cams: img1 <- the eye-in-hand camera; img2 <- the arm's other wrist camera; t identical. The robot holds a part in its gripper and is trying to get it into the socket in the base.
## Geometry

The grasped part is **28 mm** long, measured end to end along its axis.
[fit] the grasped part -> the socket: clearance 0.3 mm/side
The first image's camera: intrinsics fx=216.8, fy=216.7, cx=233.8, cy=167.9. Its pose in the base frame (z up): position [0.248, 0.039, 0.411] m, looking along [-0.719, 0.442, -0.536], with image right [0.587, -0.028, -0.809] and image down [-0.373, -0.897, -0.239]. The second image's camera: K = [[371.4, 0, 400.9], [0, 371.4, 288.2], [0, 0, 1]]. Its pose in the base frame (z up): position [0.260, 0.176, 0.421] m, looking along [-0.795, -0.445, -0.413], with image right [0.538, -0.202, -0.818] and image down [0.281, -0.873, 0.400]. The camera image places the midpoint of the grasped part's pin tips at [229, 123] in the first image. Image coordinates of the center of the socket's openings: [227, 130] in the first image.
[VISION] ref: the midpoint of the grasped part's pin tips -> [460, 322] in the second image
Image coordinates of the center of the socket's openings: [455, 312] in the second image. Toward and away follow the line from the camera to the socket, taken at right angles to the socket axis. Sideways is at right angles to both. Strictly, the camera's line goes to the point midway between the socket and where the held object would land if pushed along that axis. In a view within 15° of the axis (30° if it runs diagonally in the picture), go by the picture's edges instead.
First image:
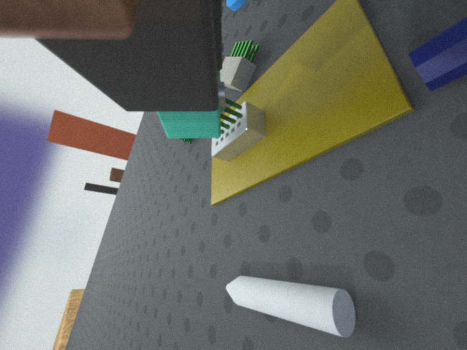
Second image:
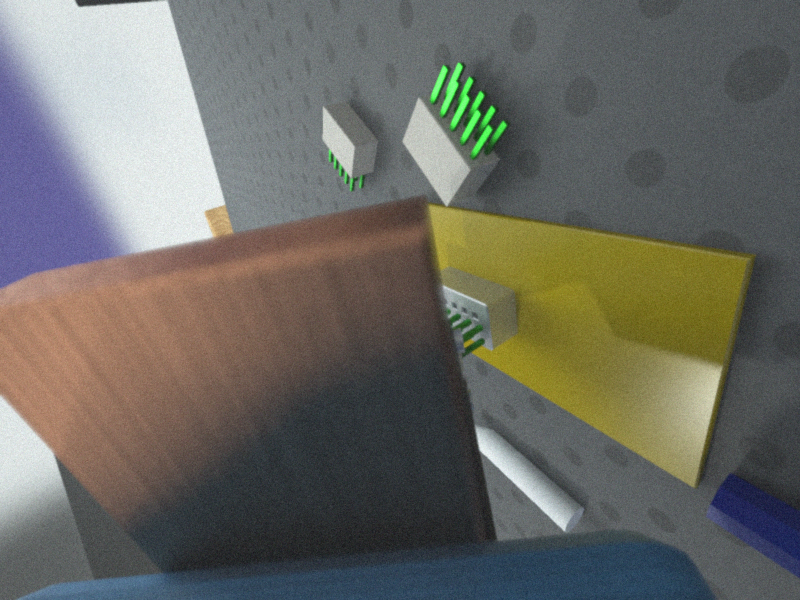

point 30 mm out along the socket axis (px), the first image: [173, 108]
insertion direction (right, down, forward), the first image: [0.81, 0.24, 0.54]
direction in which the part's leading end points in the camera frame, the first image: [0.81, 0.24, 0.54]
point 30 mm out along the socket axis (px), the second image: [382, 353]
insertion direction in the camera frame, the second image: [0.82, -0.40, 0.41]
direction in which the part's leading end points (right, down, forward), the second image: [0.82, -0.40, 0.41]
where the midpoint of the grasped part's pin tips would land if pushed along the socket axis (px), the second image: [466, 318]
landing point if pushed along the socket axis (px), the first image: [233, 125]

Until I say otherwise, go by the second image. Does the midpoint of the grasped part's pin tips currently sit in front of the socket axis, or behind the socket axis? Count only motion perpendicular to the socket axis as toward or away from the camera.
in front

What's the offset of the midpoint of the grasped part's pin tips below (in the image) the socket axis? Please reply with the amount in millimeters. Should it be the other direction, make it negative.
4

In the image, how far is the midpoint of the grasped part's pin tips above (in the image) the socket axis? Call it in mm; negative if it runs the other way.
-4

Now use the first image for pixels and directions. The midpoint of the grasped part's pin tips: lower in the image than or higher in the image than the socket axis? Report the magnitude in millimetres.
4 mm higher

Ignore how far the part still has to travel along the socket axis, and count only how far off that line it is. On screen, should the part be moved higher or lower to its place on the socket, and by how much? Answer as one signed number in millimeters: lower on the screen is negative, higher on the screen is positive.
-4 mm
